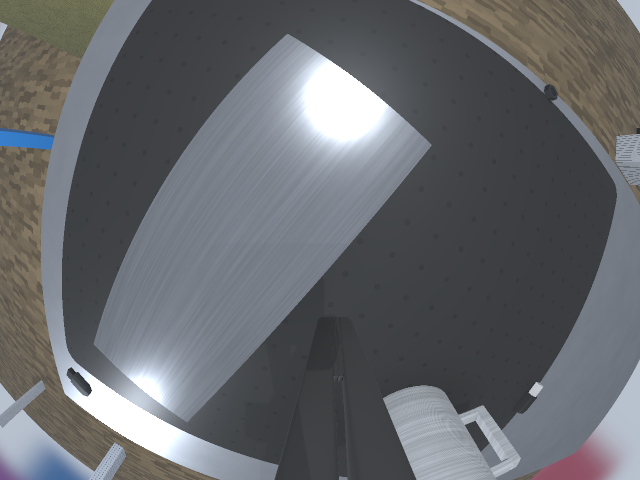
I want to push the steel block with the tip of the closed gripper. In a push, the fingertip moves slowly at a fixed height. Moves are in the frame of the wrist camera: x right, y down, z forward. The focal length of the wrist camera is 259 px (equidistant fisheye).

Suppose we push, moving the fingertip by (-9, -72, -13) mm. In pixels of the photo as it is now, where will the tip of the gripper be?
(315, 169)

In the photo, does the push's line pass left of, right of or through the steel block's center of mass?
Right of it

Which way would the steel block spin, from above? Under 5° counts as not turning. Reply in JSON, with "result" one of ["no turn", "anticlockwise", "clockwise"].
{"result": "anticlockwise"}
